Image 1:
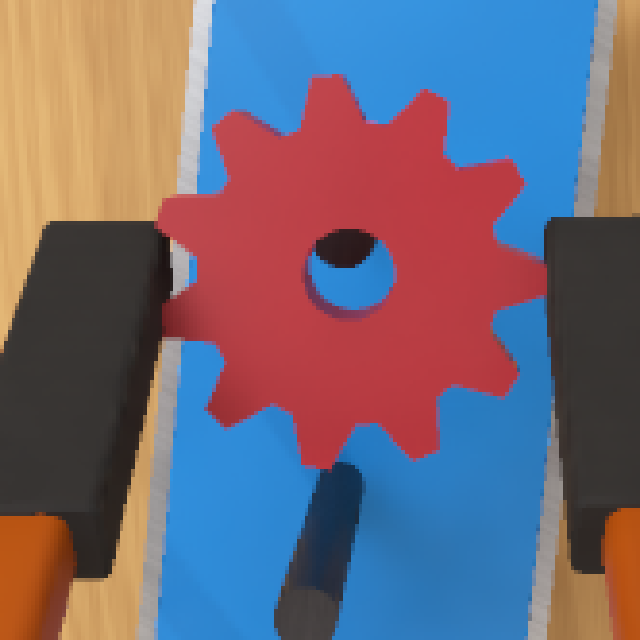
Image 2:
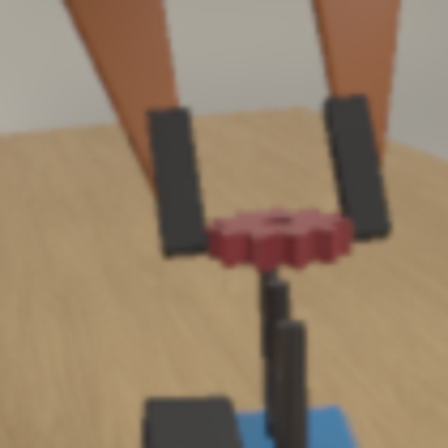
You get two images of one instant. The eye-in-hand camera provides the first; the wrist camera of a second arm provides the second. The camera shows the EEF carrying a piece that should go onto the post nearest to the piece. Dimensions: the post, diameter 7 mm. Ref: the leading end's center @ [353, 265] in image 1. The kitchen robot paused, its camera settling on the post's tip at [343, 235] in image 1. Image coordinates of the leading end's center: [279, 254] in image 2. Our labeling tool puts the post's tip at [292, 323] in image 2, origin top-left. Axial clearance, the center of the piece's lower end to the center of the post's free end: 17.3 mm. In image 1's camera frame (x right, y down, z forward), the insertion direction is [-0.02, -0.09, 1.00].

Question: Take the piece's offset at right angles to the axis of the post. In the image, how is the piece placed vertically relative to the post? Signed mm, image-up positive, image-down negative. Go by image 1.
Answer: -1.6 mm
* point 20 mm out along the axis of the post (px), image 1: [330, 251]
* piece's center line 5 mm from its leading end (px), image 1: [351, 271]
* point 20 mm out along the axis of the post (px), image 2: [288, 244]
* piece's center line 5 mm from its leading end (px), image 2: [278, 234]
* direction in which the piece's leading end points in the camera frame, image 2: [0.10, 0.93, 0.35]
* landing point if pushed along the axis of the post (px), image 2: [283, 322]
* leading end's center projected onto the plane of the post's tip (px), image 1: [362, 250]
